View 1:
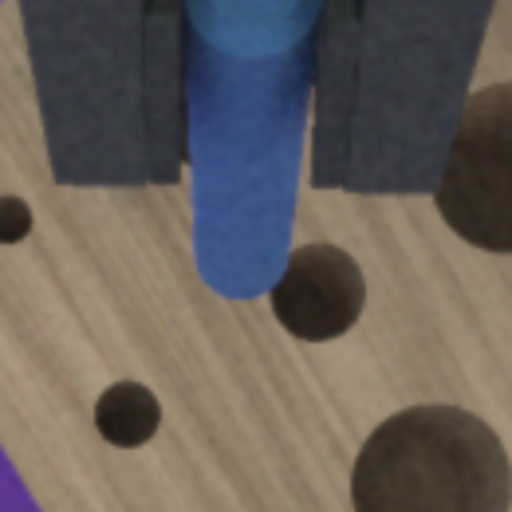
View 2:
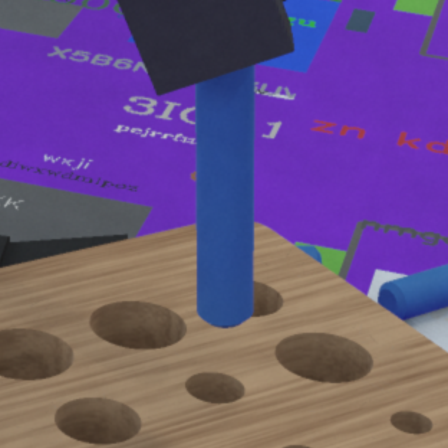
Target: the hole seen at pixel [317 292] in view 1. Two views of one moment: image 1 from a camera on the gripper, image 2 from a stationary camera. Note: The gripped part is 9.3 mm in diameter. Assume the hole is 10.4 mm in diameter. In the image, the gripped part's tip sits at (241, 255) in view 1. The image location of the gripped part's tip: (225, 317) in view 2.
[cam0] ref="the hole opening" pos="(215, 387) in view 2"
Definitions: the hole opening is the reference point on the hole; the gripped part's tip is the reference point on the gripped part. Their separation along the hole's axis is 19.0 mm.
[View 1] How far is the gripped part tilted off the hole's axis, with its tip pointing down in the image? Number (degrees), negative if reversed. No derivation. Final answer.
6
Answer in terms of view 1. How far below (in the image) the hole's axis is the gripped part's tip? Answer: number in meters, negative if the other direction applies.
-0.0008
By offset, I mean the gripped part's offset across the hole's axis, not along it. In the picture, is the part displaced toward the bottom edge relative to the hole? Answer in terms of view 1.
No
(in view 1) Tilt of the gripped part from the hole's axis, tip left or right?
right
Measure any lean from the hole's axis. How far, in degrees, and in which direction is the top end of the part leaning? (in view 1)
3° to the left
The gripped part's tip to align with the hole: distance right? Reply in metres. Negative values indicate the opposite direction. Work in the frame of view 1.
0.0094
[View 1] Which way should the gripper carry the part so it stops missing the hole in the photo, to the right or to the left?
It should carry it to the right.
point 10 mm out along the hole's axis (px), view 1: (327, 278)
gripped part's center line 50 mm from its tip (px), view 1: (250, 71)
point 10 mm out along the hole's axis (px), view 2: (221, 336)
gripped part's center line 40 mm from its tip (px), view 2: (225, 99)
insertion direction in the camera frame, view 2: [-0.09, 0.92, 0.39]
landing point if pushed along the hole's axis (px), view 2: (213, 416)
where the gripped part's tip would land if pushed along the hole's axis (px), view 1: (229, 284)
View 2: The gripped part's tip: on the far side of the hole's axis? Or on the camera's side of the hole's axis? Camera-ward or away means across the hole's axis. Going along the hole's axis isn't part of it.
camera's side
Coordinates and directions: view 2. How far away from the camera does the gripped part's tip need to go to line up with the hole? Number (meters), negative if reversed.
0.0095
